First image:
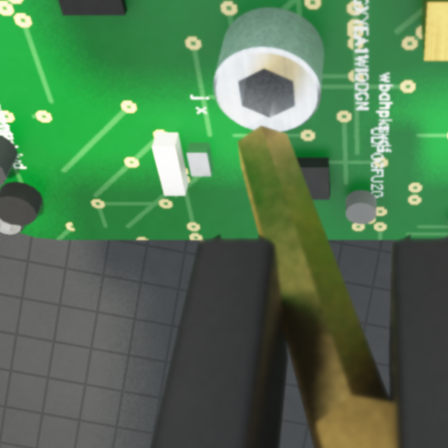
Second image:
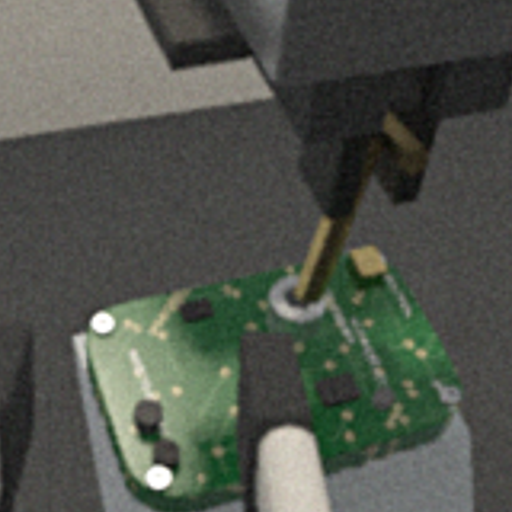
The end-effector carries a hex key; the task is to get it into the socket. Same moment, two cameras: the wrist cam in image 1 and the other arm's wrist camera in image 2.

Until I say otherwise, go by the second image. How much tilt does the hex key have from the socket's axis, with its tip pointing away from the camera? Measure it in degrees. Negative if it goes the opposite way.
-19

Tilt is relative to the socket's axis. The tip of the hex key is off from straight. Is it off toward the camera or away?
toward

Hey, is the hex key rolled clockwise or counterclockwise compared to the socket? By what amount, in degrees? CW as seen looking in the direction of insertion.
0°

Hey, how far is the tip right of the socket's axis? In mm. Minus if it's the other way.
2

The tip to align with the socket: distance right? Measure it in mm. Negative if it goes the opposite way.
-2

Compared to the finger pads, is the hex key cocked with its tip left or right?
left

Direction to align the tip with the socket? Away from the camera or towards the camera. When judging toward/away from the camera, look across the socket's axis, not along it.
away

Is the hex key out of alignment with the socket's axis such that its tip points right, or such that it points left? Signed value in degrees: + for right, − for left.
-6

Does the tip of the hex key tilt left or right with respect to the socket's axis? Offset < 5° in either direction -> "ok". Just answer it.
left

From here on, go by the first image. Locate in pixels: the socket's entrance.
[266, 93]

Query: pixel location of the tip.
[263, 148]

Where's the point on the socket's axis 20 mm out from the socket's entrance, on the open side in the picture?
[247, 216]

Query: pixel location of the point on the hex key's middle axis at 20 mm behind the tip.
[295, 247]

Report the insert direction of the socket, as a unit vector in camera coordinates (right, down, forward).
[0.00, -0.67, 0.74]

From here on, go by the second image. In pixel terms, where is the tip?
[307, 297]

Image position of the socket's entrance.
[298, 297]

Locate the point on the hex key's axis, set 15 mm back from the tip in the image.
[329, 242]

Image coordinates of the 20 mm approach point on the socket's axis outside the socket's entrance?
[312, 241]

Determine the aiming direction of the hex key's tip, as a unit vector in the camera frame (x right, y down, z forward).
[-0.27, 0.83, 0.48]

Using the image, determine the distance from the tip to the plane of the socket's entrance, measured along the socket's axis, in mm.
5

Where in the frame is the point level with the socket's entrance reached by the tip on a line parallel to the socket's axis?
[304, 311]

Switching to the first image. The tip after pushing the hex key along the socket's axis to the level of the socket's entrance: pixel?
[267, 119]

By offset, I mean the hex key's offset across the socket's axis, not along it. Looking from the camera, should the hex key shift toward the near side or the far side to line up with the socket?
Near side
